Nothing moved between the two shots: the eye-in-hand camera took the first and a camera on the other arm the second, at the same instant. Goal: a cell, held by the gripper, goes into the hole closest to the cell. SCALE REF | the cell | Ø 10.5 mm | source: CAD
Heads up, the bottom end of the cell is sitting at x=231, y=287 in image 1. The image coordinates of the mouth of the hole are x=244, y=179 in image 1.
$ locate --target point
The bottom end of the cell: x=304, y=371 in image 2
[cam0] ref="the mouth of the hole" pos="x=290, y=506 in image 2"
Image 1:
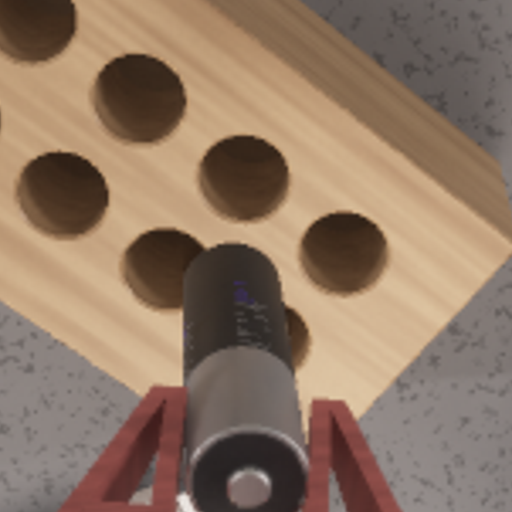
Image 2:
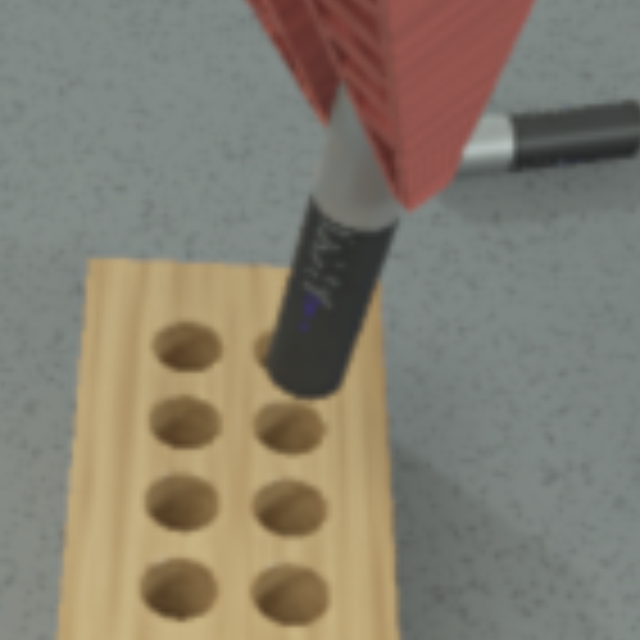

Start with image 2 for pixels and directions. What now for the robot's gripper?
Swing the cell's back end 5.4 deg left, pivoting on its tip. Move the cell 1 mm right and 1 mm away from the camera. Then guide it straight in.
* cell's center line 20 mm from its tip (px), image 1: x=238, y=364
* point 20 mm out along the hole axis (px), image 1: x=235, y=244
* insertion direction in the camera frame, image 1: [-0.05, -0.47, 0.88]
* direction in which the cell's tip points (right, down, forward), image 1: [-0.14, -0.43, 0.89]
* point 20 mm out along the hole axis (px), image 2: x=309, y=405
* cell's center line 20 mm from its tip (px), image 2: x=342, y=248
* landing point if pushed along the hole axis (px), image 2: x=280, y=512
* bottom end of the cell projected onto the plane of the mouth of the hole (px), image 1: x=243, y=194
